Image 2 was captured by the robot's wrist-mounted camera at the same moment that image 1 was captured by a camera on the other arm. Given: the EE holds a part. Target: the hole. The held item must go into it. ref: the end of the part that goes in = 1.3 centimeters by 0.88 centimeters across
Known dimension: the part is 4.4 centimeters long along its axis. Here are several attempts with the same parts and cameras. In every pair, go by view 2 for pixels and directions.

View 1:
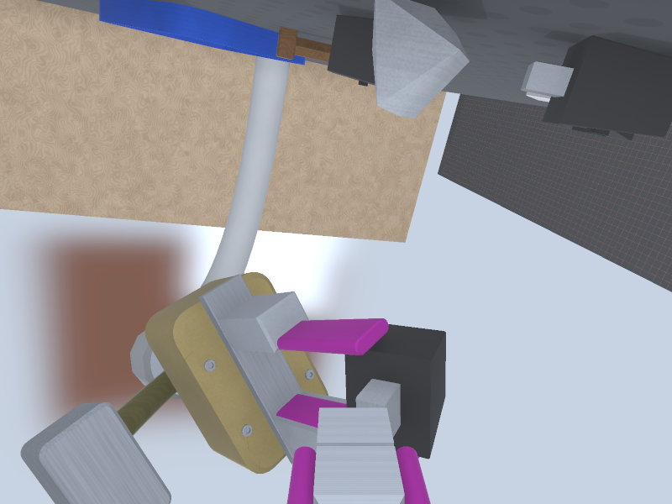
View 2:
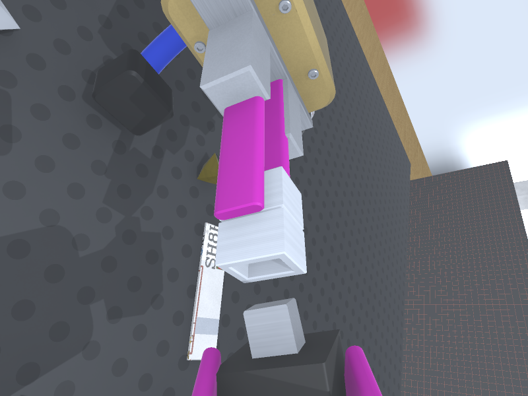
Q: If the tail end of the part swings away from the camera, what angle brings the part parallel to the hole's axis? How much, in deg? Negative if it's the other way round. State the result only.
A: -24
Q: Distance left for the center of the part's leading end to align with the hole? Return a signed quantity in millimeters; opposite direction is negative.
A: 2.1
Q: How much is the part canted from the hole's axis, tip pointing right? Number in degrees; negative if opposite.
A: -12
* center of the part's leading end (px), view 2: [269, 304]
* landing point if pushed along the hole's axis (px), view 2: [269, 275]
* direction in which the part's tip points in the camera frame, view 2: [-0.22, -0.96, 0.16]

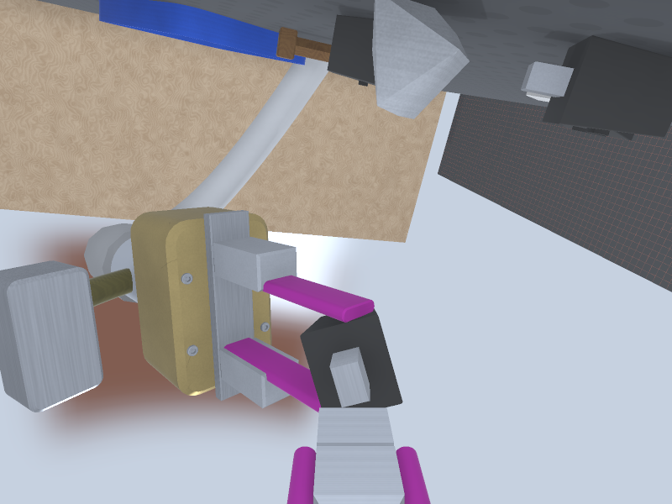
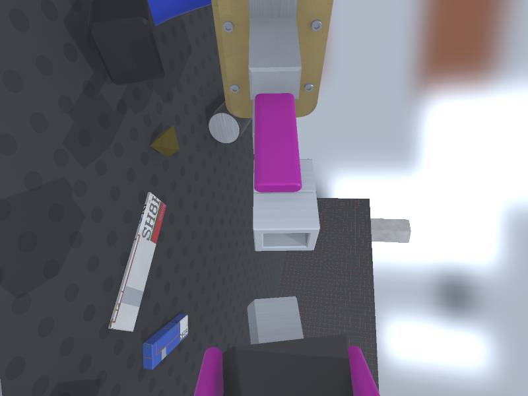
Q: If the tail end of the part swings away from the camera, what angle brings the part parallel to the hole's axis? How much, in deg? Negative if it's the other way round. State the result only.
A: -4
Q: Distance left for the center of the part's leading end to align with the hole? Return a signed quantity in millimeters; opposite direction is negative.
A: -5.1
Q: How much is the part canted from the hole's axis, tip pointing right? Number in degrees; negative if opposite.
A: -7
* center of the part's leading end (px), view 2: [271, 301]
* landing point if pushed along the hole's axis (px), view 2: [270, 241]
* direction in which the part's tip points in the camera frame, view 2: [-0.13, -0.87, 0.47]

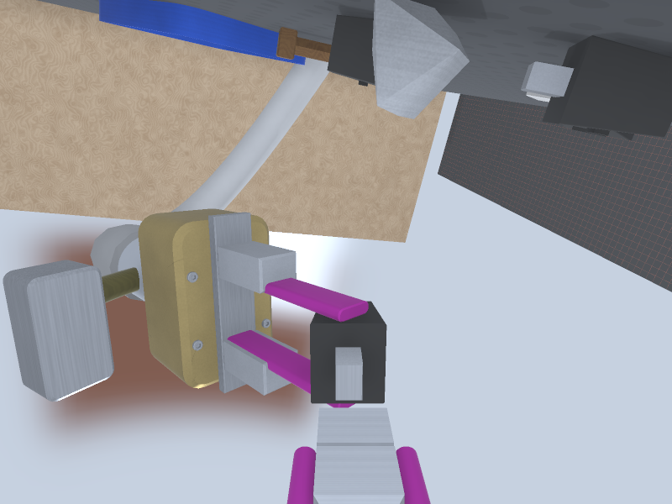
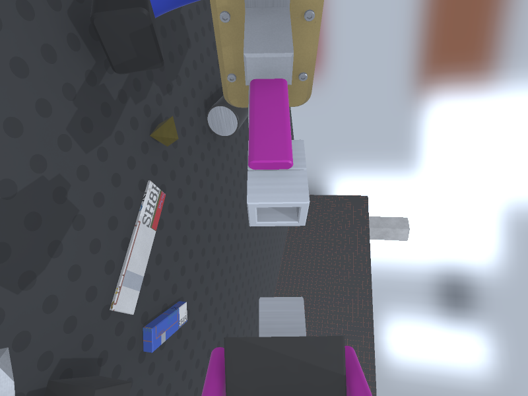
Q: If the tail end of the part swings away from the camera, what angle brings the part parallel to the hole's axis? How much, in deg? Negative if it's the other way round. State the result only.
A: 0
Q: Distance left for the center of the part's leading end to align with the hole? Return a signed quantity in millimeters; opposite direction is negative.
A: 0.0
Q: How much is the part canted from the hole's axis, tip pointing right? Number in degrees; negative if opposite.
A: 0
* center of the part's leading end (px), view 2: [280, 301]
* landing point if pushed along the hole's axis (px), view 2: [277, 215]
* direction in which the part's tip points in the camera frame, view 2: [-0.01, -0.84, 0.54]

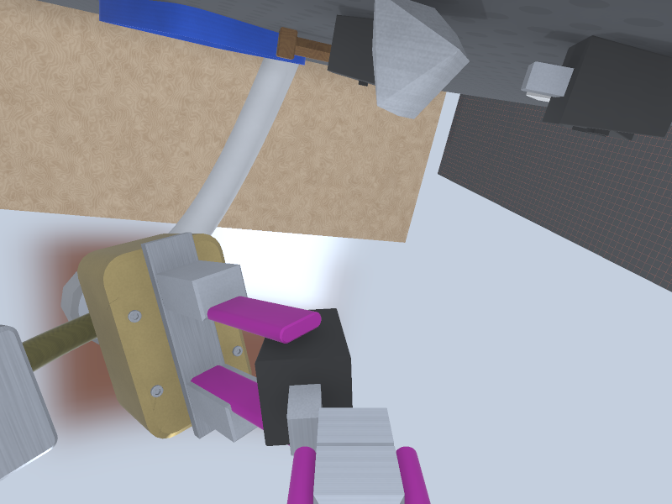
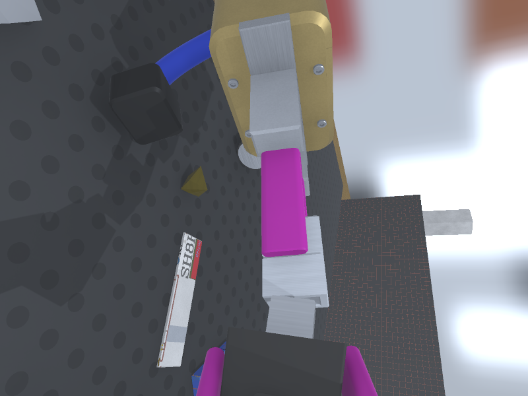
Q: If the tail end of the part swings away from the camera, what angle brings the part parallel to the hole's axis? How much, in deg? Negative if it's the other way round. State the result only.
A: 2
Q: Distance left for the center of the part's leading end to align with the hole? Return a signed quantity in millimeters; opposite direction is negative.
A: -1.0
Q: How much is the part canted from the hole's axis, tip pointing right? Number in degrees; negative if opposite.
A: 10
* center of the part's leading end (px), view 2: [294, 301]
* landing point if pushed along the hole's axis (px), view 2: [293, 292]
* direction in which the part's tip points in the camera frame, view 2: [0.16, -0.82, 0.55]

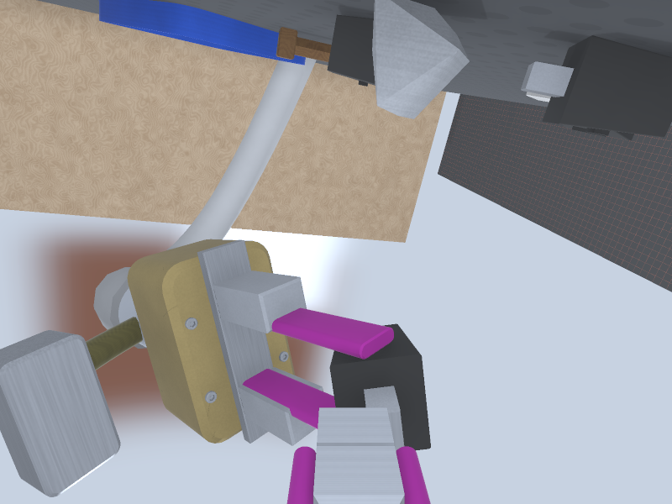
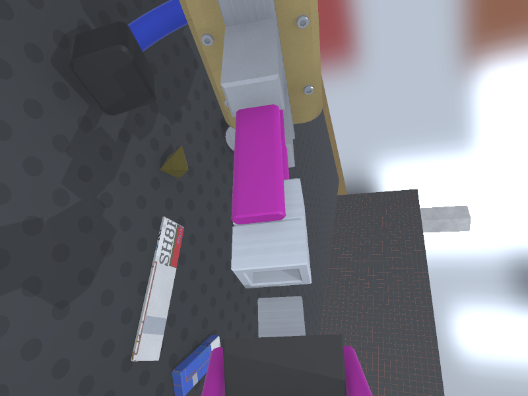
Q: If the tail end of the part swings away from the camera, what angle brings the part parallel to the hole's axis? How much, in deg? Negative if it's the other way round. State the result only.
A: 0
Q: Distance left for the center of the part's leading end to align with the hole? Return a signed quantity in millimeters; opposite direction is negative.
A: 1.6
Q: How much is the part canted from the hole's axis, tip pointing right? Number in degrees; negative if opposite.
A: -1
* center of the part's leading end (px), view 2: [279, 301]
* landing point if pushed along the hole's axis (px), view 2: [279, 287]
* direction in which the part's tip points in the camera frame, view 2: [-0.03, -0.84, 0.54]

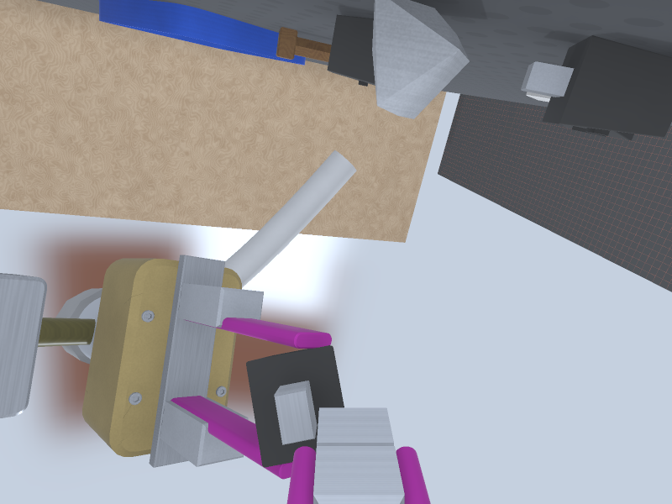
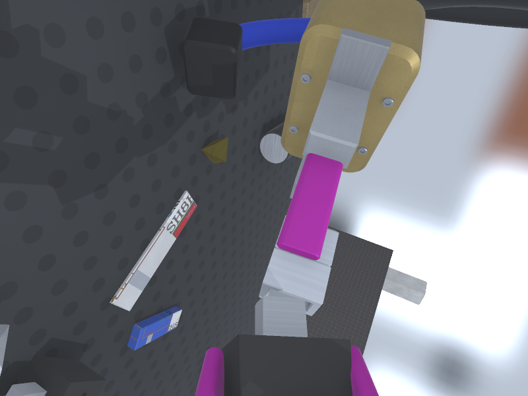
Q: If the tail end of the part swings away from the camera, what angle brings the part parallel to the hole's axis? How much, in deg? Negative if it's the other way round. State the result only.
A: -1
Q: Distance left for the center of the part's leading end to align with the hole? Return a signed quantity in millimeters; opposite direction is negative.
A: -2.7
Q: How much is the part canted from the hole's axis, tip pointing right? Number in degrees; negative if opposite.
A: -19
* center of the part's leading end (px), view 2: [279, 301]
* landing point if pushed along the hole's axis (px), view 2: [284, 283]
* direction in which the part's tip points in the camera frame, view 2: [-0.01, -0.84, 0.54]
